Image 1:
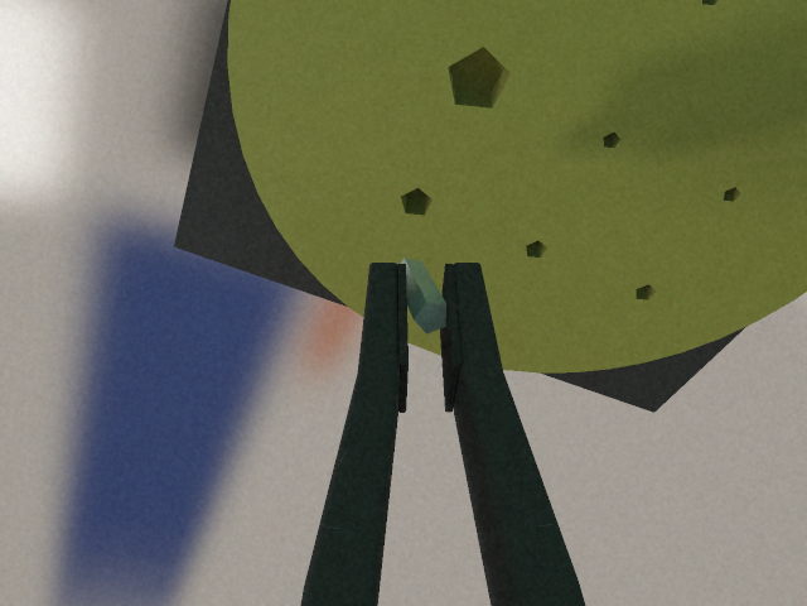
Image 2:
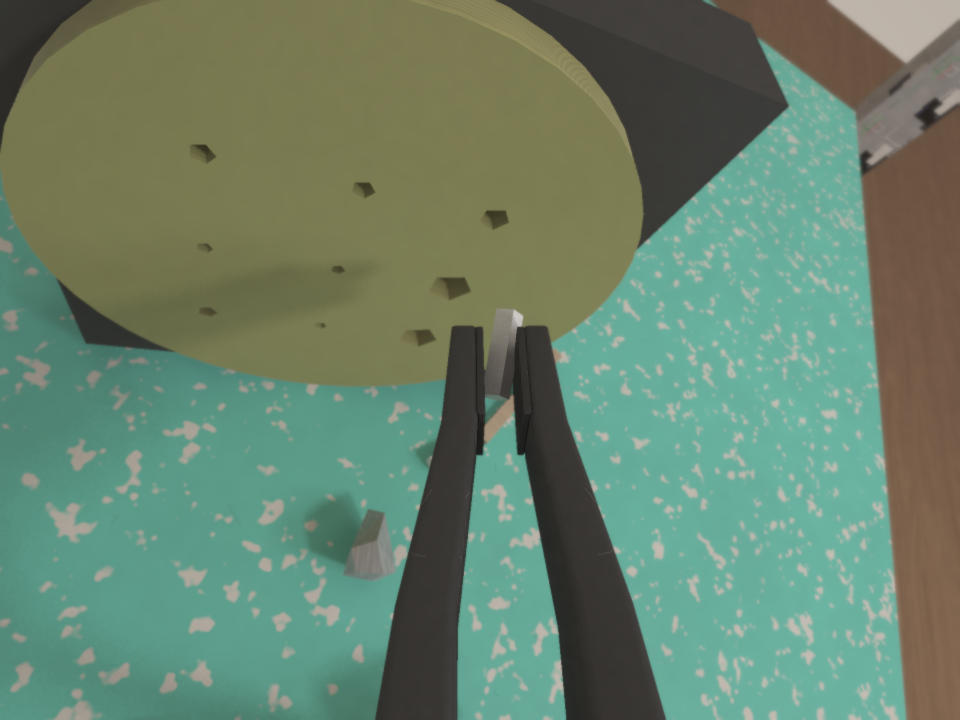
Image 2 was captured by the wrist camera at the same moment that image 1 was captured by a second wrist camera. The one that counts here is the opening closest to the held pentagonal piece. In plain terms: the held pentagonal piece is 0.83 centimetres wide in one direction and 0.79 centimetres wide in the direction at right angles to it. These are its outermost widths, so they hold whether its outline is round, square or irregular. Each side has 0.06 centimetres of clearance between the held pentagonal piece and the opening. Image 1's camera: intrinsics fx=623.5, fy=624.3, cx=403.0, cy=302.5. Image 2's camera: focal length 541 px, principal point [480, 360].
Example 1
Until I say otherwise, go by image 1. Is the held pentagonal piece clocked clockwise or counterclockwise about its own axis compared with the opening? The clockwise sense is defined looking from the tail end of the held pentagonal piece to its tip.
Counterclockwise

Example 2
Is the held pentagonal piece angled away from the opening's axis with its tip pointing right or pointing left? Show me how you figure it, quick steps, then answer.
Tip at [409, 271]
20 mm back along its center line: [427, 308]
If it were straight, that would be at [405, 323]
The difference has a component of 20.5 px right
At about 4.29 px/mm, that's 20.5 / 4.29 = 4.8 mm
Its tail end leans asin(4.8 / 20) = 14° that way, so its tip points left
Final answer: Left

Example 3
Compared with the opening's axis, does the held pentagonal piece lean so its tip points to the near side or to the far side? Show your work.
Tip at [409, 271]
20 mm back along its center line: [427, 308]
If it were straight, that would be at [405, 323]
The difference has a component of 13.8 px to the near side
At about 3.24 px/mm, that's 13.8 / 3.24 = 4.3 mm
Its tail end leans asin(4.3 / 20) = 12° that way, so its tip points to the far side
Final answer: Far side
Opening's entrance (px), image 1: [416, 202]
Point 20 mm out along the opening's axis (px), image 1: [414, 240]
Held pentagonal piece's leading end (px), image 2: [508, 313]
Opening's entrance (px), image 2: [494, 219]
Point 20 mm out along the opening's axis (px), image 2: [500, 272]
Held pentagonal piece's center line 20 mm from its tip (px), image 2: [496, 380]
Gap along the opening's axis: 34.4 mm
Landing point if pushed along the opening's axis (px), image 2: [496, 219]
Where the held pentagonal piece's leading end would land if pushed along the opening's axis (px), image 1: [413, 203]
